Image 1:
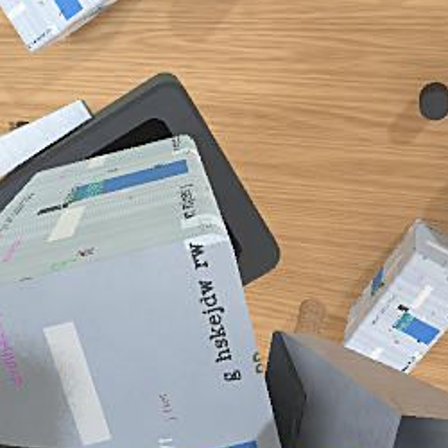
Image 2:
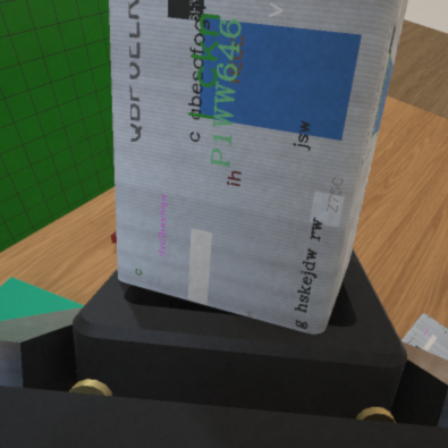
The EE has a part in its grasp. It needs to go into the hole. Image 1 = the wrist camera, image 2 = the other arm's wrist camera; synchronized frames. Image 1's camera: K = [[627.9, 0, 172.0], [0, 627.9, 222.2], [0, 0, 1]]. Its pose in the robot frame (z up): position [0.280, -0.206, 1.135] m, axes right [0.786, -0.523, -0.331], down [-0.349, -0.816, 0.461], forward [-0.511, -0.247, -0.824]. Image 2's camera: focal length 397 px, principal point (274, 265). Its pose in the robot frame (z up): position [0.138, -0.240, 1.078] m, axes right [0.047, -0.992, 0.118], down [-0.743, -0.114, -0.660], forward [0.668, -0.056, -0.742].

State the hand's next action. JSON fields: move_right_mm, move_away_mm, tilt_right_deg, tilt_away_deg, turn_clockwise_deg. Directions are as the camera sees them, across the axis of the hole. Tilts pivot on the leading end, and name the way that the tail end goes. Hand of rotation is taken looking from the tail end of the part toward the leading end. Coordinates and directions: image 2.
{"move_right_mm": -0.4, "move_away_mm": 0.0, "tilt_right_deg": 0, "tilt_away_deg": 0, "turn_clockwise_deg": -17}

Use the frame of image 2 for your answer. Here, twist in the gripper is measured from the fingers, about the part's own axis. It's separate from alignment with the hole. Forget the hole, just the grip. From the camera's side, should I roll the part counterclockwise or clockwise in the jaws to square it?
clockwise

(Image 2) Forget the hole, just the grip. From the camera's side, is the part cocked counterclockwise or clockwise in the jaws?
counterclockwise

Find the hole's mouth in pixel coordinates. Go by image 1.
(131, 229)

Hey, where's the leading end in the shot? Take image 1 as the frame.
(132, 231)

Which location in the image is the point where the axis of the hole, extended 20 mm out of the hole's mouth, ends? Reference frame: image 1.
(128, 256)

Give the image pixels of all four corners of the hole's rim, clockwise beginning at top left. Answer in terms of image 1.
(13, 203), (159, 112), (246, 255), (107, 336)

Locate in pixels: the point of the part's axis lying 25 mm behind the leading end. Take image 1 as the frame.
(128, 267)

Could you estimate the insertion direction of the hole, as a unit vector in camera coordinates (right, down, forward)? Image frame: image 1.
[-0.03, -0.27, 0.96]

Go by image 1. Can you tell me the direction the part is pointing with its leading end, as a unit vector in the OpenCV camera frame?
[-0.02, -0.28, 0.96]

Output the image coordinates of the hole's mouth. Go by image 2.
(248, 266)

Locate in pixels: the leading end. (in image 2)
(249, 265)

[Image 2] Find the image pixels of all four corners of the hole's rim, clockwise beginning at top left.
(173, 226), (329, 244), (360, 328), (117, 302)

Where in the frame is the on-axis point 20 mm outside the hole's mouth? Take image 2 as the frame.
(258, 173)

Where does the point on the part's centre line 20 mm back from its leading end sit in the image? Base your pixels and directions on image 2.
(260, 171)

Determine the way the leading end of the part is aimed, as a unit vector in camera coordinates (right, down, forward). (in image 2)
[-0.13, 0.91, 0.40]

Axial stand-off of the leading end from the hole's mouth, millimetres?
0.3 mm

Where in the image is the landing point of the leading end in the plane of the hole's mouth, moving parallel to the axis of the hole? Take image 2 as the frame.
(249, 267)

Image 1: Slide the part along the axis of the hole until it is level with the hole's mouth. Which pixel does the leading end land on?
(132, 231)
